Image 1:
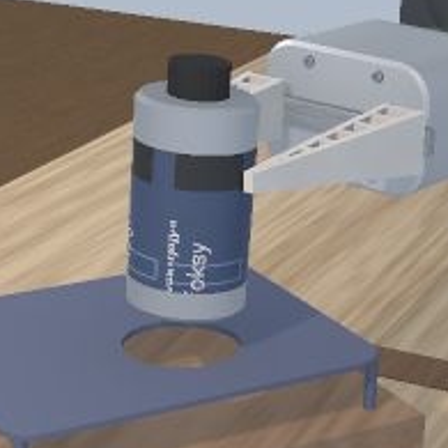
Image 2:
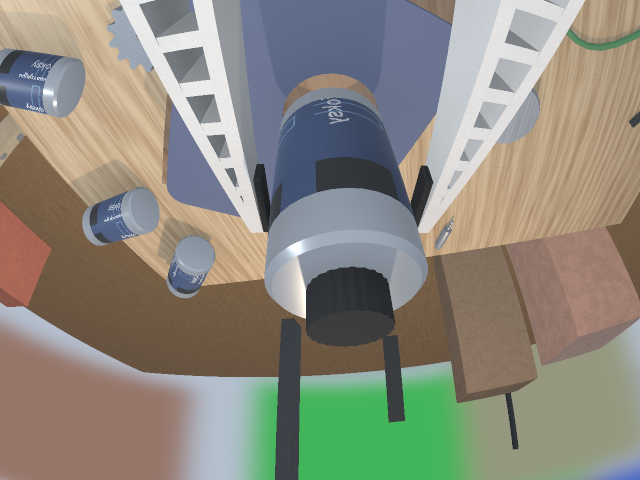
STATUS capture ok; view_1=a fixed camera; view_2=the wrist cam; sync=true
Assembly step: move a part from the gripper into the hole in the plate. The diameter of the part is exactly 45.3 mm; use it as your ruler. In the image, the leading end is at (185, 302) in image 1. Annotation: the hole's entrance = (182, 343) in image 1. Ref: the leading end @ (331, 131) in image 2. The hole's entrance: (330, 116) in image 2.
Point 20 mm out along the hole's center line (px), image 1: (182, 294)
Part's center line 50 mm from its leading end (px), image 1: (193, 174)
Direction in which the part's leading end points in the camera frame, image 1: [-0.10, 0.89, 0.44]
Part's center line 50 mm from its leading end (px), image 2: (340, 212)
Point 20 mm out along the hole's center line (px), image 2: (331, 140)
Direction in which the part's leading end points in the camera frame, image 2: [-0.03, -0.77, 0.64]
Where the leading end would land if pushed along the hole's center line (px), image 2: (330, 113)
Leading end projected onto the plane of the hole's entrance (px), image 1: (185, 342)

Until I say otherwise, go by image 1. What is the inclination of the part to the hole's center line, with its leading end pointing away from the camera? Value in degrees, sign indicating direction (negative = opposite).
-1.1

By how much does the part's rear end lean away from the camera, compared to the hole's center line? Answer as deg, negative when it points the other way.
+1.1

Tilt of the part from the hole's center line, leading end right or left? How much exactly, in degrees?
Left, 3.2°

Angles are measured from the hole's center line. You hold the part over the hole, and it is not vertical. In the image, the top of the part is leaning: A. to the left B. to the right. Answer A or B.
B

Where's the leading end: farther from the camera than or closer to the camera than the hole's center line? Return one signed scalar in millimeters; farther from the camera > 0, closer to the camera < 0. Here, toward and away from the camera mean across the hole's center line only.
+1.4

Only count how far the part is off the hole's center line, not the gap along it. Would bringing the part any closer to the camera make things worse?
No

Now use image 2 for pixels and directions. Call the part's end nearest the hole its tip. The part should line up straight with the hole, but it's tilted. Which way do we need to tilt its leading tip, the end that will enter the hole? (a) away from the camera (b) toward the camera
b

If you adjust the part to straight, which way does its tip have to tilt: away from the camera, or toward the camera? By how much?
Toward the camera, 2.8 degrees

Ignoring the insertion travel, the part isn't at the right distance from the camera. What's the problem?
It's too close to the camera.

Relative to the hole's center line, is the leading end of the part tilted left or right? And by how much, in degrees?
Left, 1.9°

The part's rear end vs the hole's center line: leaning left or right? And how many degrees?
Right, 1.9°
